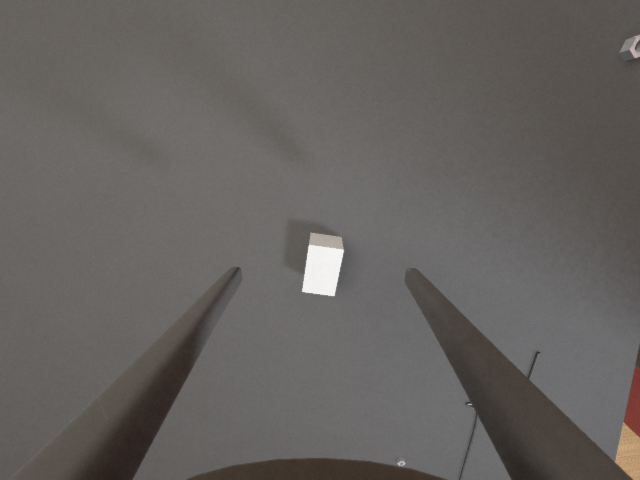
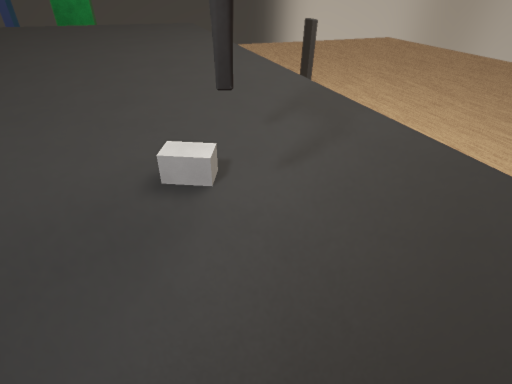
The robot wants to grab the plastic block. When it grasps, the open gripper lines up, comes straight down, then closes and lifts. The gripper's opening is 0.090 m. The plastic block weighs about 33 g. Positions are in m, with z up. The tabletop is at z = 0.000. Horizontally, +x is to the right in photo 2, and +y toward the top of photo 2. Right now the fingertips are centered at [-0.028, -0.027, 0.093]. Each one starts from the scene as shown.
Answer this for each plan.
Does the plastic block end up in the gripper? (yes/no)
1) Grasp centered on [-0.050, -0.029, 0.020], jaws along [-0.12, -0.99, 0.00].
yes
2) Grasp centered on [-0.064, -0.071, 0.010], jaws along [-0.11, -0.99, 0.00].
no
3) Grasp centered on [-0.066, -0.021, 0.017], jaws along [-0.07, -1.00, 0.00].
yes
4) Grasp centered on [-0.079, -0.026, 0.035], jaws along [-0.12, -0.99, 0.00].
no
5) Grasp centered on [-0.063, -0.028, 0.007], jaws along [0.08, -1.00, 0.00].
yes
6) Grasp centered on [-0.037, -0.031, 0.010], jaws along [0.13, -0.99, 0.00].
no
